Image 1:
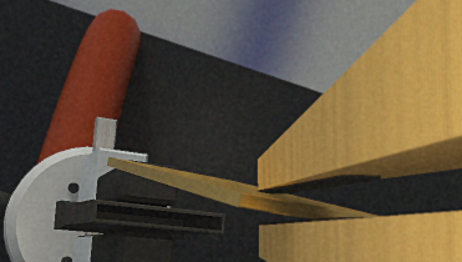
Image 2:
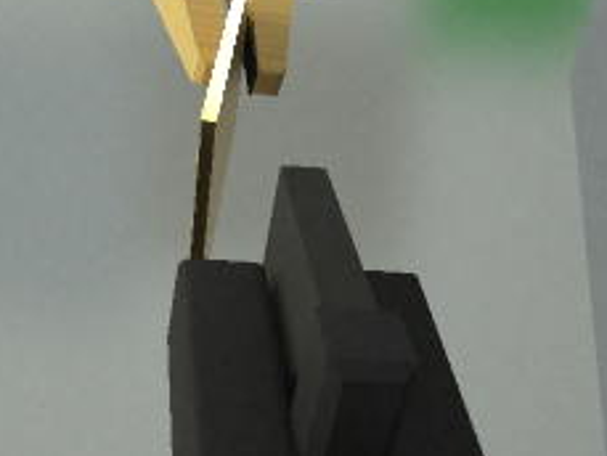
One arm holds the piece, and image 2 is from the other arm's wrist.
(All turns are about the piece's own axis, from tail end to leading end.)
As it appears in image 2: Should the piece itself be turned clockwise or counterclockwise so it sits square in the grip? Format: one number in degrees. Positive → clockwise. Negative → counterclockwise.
8
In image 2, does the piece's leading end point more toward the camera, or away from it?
toward
